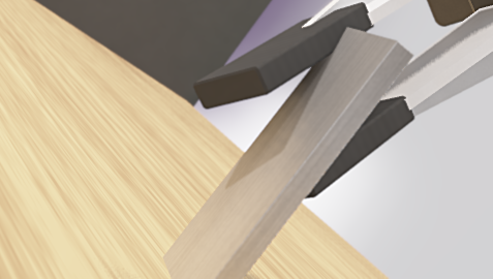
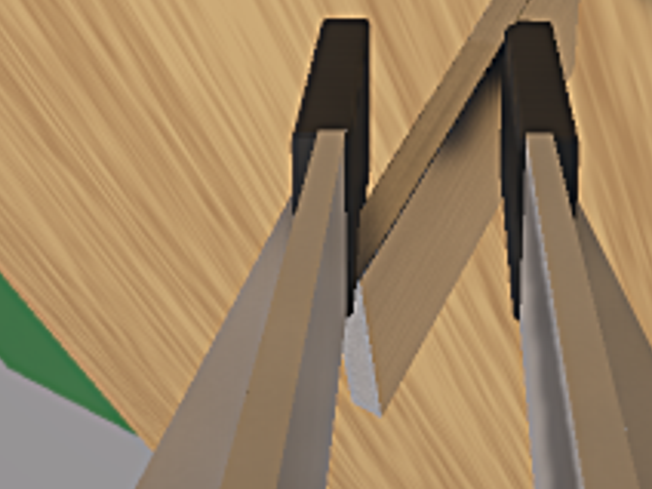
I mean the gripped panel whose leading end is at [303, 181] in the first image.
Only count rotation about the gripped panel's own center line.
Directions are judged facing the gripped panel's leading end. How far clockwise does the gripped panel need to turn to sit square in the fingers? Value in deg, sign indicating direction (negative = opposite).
27

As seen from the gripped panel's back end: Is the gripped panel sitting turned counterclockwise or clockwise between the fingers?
clockwise

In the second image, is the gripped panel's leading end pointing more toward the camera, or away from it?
away

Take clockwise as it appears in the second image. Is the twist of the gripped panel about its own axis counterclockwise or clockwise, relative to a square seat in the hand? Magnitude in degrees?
clockwise, 27°

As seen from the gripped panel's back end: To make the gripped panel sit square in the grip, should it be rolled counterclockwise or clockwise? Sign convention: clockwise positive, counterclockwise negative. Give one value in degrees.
-27
